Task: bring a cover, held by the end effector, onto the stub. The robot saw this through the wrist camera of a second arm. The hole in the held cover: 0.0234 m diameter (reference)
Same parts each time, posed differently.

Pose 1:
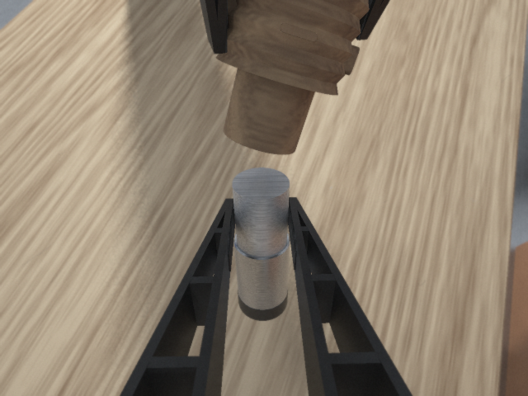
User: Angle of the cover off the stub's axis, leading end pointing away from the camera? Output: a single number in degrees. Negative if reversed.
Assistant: -11
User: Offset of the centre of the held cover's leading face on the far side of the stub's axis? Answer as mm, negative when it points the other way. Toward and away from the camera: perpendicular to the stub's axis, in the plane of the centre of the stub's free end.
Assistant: 5.7
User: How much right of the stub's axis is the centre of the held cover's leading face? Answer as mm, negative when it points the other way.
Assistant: -0.1
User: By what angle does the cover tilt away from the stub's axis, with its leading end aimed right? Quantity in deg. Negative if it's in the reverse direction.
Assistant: -16

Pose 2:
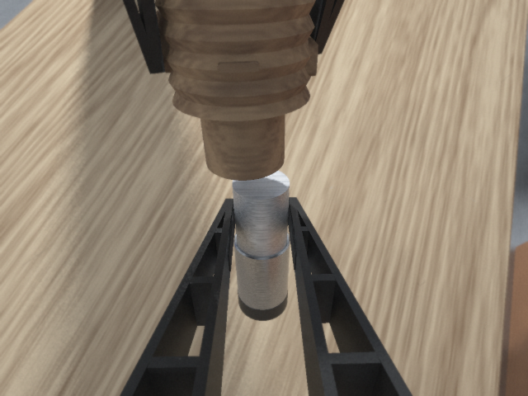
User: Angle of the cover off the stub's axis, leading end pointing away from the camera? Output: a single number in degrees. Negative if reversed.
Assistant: -1
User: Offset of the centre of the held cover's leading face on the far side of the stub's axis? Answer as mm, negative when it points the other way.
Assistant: -2.8
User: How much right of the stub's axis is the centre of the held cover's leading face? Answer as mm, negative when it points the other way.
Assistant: -5.5
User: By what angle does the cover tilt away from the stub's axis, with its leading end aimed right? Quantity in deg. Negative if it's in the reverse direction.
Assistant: 0

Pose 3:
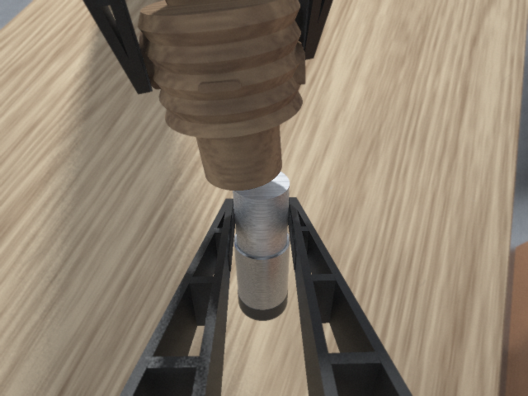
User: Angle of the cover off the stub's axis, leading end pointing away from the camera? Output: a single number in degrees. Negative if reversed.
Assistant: 1
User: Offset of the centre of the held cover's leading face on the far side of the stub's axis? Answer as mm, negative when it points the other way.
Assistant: -4.1
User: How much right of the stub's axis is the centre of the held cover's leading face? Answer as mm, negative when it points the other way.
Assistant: -6.3
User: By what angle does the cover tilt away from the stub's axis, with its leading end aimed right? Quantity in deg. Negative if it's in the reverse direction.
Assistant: 5

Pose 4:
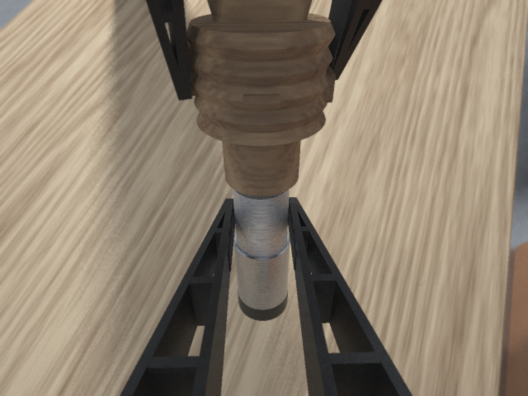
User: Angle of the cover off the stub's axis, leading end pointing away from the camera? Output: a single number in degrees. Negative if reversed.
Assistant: 0
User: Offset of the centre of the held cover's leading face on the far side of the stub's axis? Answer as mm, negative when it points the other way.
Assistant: 0.1
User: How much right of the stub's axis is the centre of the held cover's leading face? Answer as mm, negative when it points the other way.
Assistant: 0.4
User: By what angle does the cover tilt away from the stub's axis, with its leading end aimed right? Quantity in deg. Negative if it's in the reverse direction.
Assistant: 0
